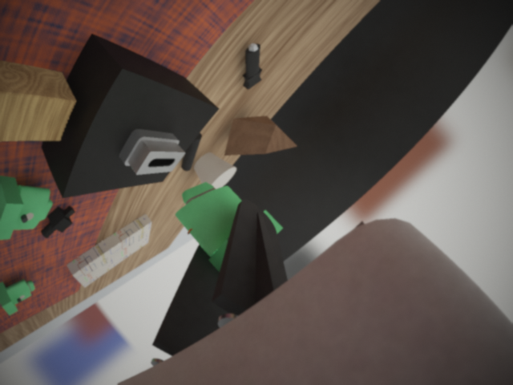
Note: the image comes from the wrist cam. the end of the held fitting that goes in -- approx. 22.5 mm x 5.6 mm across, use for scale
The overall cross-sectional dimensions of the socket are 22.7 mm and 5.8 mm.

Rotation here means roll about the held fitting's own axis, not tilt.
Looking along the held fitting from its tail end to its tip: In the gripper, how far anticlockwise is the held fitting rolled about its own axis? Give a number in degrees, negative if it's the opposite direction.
21
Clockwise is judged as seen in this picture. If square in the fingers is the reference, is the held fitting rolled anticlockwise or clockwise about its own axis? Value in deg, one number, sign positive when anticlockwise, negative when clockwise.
21
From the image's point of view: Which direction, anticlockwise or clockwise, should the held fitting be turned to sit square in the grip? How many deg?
21° clockwise
